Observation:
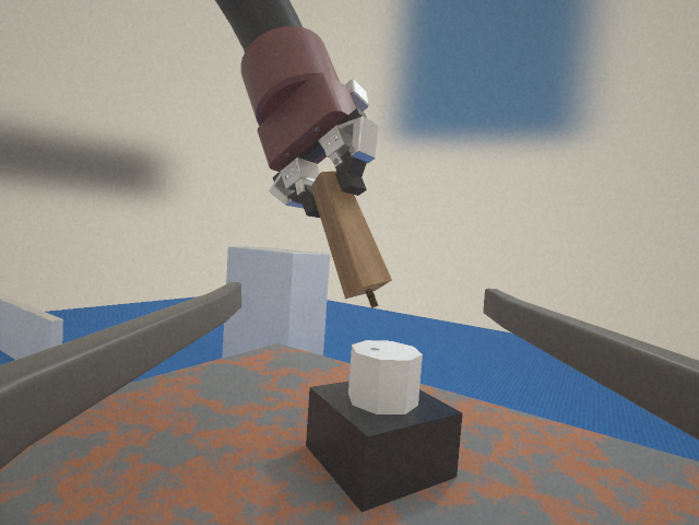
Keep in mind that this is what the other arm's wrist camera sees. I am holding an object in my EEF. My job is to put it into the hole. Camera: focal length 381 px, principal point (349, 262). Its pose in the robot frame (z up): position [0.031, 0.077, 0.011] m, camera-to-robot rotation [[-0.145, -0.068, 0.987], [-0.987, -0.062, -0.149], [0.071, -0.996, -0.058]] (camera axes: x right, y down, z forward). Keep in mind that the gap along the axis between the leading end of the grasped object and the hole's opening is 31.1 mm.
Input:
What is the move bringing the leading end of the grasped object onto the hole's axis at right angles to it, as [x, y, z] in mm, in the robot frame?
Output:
[2.4, -2.5, 0.0]
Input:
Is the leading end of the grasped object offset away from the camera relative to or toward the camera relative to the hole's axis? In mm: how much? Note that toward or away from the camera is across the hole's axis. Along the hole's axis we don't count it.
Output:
Unclear from this view: probably between 9.0 mm toward and 3.0 mm away. A closer look or another angle would help.
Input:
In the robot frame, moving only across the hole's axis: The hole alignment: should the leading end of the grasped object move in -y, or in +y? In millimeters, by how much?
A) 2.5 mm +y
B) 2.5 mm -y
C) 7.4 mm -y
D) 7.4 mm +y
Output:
B
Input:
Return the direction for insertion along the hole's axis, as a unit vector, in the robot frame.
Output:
[0.00, 0.00, -1.00]
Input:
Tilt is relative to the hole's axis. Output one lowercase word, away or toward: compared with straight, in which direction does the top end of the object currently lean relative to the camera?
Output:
away
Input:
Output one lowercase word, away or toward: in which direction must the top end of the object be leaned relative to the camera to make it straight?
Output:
toward
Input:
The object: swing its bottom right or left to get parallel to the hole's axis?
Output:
Left
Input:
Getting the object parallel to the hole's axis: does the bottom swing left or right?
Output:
Left
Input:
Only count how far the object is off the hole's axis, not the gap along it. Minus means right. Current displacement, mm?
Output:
1.9 mm
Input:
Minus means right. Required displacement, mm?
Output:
-1.9 mm
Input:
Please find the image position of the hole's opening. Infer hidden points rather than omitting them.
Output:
(374, 349)
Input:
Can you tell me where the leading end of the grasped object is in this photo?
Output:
(375, 307)
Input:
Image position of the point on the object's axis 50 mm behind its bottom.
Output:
(351, 243)
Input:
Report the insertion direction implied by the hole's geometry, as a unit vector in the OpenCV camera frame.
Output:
[-0.07, 1.00, 0.06]
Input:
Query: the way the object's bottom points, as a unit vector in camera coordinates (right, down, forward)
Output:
[0.34, 0.91, -0.24]
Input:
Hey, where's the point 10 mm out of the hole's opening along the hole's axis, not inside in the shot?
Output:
(375, 335)
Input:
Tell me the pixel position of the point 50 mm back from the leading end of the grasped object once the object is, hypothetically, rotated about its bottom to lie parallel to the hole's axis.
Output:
(380, 236)
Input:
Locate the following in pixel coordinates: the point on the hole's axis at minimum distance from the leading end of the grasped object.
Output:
(377, 306)
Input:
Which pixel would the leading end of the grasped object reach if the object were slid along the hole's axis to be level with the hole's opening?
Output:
(371, 350)
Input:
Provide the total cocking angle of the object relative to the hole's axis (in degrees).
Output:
29.5°
